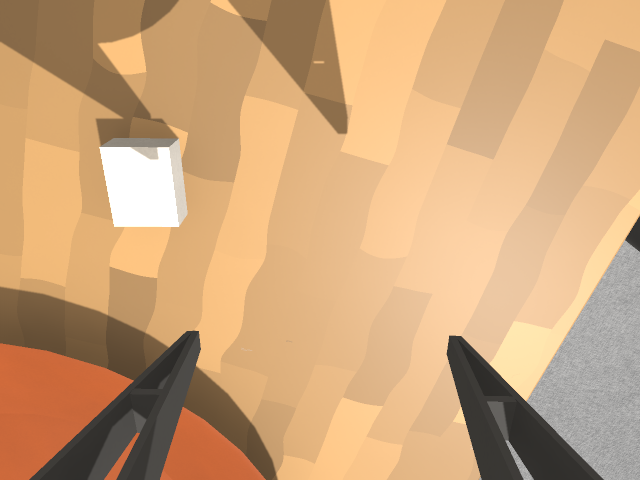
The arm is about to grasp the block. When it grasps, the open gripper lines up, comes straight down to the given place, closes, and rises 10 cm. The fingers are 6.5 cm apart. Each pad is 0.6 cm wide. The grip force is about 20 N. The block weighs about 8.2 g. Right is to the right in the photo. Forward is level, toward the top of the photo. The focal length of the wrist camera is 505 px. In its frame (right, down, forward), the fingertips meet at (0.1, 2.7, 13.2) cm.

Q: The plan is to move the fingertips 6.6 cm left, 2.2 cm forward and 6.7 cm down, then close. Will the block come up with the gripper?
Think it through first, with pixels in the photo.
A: Open fingertips: (57, 178) and (234, 181)
Their height above the table: 0.7 cm
Way in: clear.
The fingers overlap it by 0.6 cm from their tips.
Width at the pads: 2.3 cm
Once gripped, the pads press on it head-on.
Weight: about 8.2 g
Center of mass: (146, 182), 0.1 cm horizontally from the middle of where it's gripped
The pads can hold that.
Answer: Yes

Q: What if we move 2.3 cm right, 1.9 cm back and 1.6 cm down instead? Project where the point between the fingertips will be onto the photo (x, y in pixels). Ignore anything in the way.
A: (399, 361)

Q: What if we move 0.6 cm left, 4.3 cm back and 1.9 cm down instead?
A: (305, 413)

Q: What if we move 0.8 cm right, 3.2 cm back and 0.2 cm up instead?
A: (349, 438)

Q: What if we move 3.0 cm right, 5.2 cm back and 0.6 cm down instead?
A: (419, 467)
